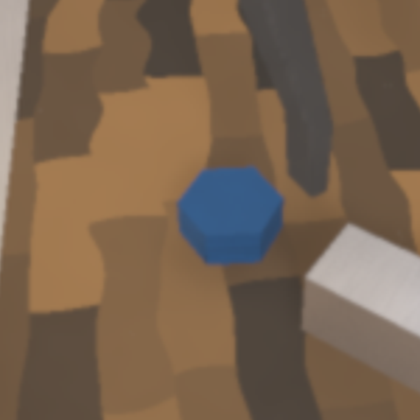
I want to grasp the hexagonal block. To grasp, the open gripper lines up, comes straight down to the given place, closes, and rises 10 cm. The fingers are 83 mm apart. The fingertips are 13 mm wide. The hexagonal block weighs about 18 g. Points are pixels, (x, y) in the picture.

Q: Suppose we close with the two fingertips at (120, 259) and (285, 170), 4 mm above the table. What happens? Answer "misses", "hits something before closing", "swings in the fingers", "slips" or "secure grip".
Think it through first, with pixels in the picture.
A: Way in: clear.
The fingers overlap it by 13 mm from their tips.
Width at the pads: 36 mm
Once gripped, the pads press on it head-on.
Weight: about 18 g
Center of mass: (230, 214), 11 mm horizontally from the middle of where it's gripped
The pads can hold that.
Answer: secure grip
